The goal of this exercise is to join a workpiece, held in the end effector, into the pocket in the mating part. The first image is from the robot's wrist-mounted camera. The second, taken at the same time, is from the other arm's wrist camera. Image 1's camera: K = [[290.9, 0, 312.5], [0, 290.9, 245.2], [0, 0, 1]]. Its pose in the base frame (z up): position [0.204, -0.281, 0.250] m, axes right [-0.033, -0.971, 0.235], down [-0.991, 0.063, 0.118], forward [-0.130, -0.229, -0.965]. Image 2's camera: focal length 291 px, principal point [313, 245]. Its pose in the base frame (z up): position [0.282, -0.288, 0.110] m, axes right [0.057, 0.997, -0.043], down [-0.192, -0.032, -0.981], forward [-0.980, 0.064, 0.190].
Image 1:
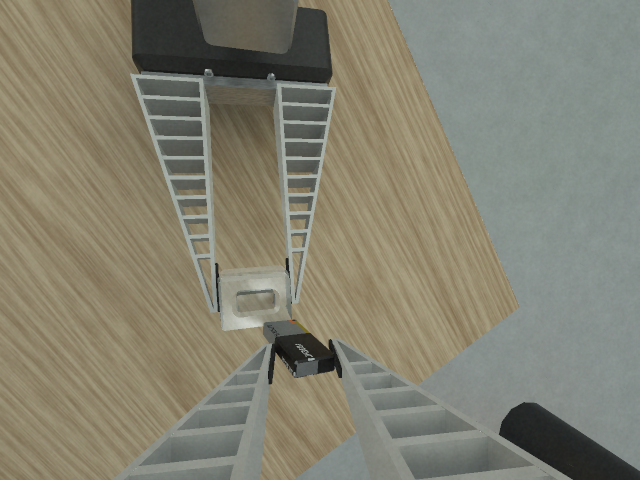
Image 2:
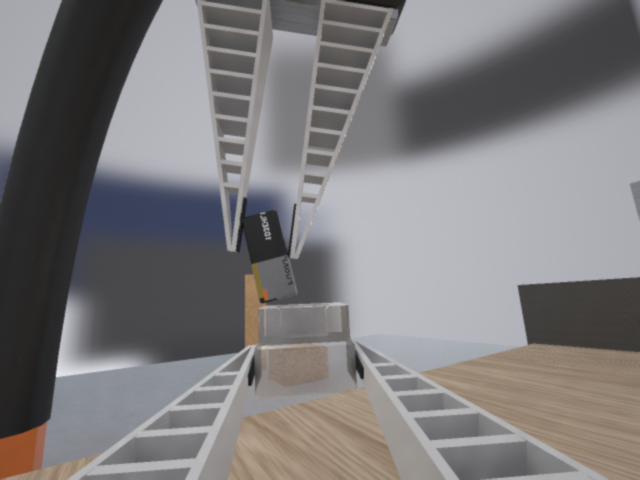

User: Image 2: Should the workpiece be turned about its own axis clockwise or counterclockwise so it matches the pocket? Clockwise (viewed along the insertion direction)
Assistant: counterclockwise

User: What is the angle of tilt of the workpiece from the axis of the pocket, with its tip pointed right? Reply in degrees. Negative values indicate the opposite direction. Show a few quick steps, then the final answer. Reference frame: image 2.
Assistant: Tip at [279, 299]
30 mm back along its center line: [264, 236]
If it were straight, that would be at [277, 234]
The difference has a component of 13.2 px left
At about 2.13 px/mm, that's 13.2 / 2.13 = 6.2 mm
Its tail end leans asin(6.2 / 30) = 12° that way, so its tip points right
So: +12

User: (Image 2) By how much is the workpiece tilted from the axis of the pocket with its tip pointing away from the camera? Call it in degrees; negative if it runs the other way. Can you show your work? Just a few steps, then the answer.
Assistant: If it were straight, the workpiece would be seen about 88° from end-on
It's seen about 92° from end-on
Its tail end leans 92 - 88 = 4° away from the camera, so its tip points toward the camera
So: -4

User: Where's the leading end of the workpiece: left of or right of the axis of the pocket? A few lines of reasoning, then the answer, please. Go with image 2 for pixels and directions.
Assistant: Tip at [279, 299], pocket at [303, 305]
Gap along the axis ≈ 2.6 mm
Pushed straight in, it lands at [279, 305]
Its miss has a component of 23.6 px left
Scale that way ≈ 2.31 px/mm
Offset = 23.6 / 2.31 = 10.2 mm
So: left

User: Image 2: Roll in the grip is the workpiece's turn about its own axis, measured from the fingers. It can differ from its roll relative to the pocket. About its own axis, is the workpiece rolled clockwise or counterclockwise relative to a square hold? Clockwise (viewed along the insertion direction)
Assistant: clockwise

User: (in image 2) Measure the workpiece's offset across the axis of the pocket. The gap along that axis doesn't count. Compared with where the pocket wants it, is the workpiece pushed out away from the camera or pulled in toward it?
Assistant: Pushed out

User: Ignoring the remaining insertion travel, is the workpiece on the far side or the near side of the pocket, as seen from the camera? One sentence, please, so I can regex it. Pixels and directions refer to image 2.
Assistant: It is on the far side.
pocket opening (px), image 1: [256, 303]
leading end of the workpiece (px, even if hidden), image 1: [279, 326]
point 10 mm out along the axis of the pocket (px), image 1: [257, 309]
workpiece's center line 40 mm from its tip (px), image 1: [314, 365]
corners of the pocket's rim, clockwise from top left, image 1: [235, 296], [275, 292], [276, 309], [236, 313]
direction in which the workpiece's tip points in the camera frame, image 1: [-0.43, -0.11, 0.90]
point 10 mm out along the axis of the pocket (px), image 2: [302, 281]
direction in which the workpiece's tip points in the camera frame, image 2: [0.25, 0.95, -0.18]
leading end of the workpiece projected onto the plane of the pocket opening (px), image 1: [278, 325]
